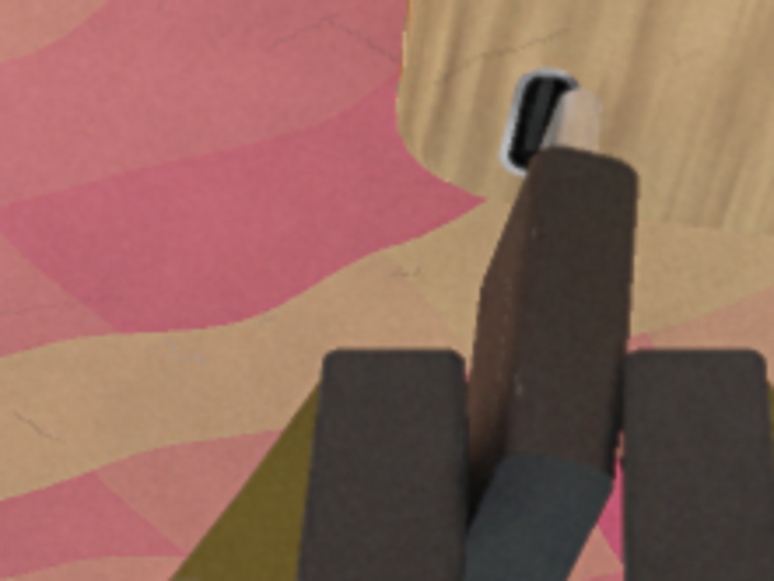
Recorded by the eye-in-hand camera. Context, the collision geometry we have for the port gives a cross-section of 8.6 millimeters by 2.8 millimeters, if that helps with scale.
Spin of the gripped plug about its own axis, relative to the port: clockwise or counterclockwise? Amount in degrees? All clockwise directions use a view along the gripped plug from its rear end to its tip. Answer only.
clockwise, 5°

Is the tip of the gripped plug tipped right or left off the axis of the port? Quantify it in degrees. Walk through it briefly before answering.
Tip at [567, 132]
20 mm back along its center line: [538, 428]
If it were straight, that would be at [561, 426]
The difference has a component of 22.8 px left
At about 19.33 px/mm, that's 22.8 / 19.33 = 1.2 mm
Its rear end leans asin(1.2 / 20) = 3° that way, so its tip points right
So: right, 3°

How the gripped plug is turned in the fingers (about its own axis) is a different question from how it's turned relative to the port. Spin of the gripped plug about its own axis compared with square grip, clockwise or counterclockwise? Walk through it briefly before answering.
Across its tip, its midline runs from [547, 127] to [588, 137]
Square in the fingers, that would run from [546, 131] to [588, 133]
So it's rolled about 15° clockwise
So: clockwise

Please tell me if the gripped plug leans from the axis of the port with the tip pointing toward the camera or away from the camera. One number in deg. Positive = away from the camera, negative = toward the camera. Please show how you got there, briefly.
If it were straight, the gripped plug would be seen about 48° from end-on
It's seen about 49° from end-on
Its rear end leans 49 - 48 = 1° away from the camera, so its tip points toward the camera
So: -1

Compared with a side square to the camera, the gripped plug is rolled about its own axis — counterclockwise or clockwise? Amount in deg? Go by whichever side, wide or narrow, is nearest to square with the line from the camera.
clockwise, 11°

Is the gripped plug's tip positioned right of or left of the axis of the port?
right

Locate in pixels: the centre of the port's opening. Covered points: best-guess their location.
[539, 123]

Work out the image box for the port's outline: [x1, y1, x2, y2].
[507, 73, 571, 170]

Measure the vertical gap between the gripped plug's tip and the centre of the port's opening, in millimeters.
0.5 mm

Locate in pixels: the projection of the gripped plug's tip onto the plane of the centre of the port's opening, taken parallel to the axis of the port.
[567, 125]
